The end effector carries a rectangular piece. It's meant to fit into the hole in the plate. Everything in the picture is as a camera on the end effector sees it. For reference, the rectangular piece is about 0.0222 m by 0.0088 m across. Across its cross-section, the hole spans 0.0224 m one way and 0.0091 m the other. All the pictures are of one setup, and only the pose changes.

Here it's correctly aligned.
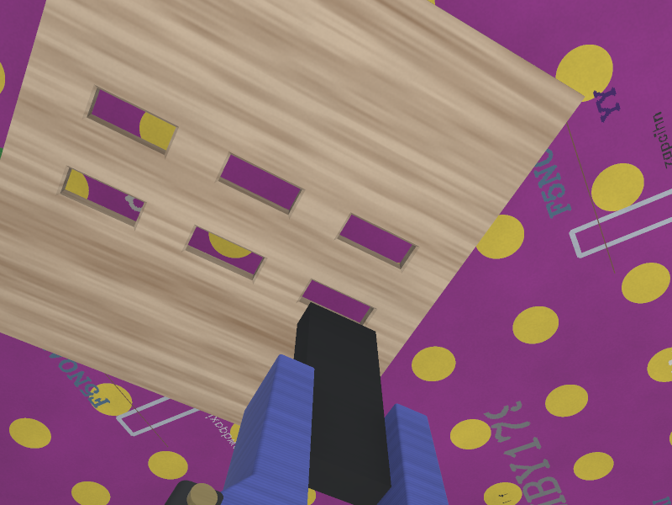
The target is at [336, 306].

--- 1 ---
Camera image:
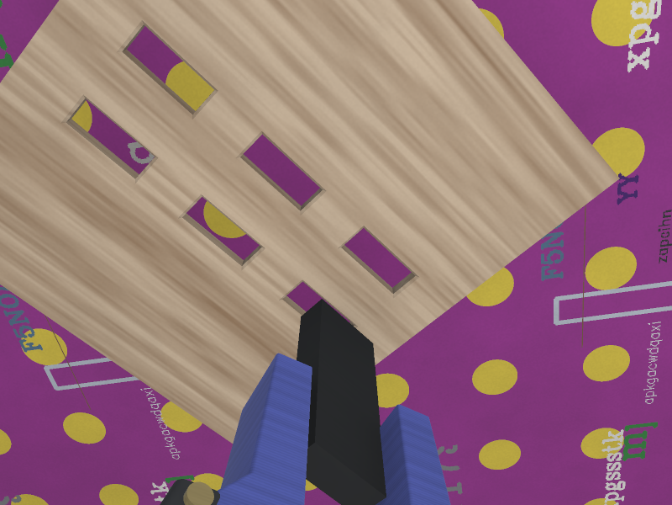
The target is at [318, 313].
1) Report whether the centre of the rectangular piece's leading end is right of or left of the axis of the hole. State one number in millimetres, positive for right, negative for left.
5.9

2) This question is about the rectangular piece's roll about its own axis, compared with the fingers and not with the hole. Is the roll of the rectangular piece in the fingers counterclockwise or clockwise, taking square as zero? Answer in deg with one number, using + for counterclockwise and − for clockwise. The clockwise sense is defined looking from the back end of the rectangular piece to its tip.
-17.2

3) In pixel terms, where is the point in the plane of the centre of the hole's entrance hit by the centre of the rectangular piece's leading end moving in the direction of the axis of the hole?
[337, 319]

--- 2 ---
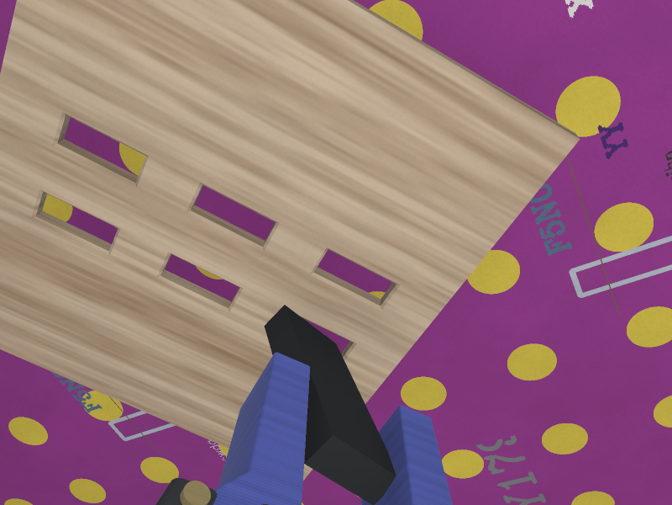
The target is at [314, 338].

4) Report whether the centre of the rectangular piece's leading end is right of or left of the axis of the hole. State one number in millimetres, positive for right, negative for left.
-4.3

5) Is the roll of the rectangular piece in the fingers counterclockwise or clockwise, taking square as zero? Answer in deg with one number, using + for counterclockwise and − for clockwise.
-16.5

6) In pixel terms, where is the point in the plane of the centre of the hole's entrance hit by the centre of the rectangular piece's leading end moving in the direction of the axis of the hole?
[302, 328]

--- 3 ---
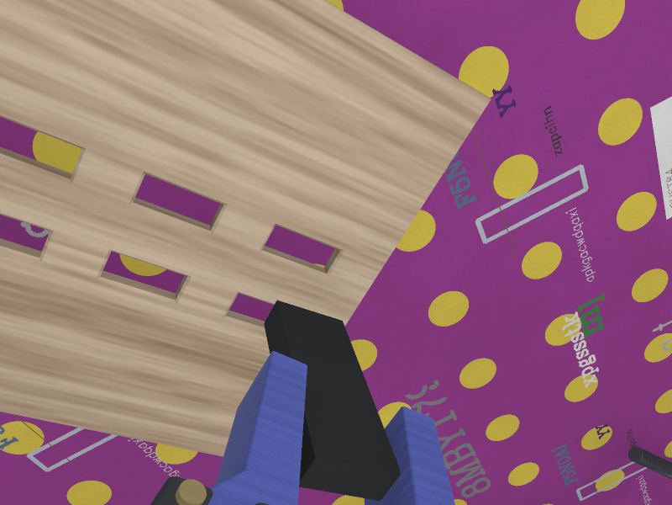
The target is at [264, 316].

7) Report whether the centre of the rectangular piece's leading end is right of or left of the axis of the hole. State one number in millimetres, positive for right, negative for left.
11.1

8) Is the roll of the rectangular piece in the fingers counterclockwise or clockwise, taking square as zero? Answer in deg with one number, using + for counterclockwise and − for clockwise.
0.4

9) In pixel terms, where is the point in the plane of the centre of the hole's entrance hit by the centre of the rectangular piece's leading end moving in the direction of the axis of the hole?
[297, 299]

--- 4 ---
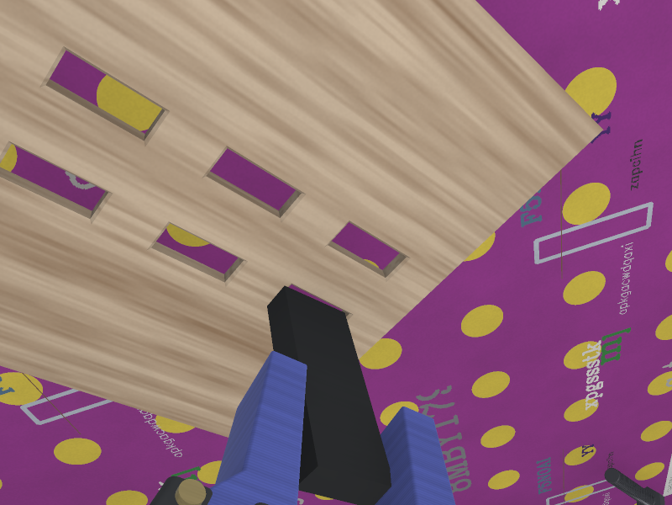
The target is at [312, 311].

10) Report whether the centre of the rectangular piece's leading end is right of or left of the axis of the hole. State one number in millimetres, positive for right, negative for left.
-1.5

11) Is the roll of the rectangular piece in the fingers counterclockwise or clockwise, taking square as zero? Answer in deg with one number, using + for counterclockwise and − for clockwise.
-9.2

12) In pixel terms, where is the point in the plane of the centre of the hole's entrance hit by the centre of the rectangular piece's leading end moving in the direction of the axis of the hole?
[306, 309]
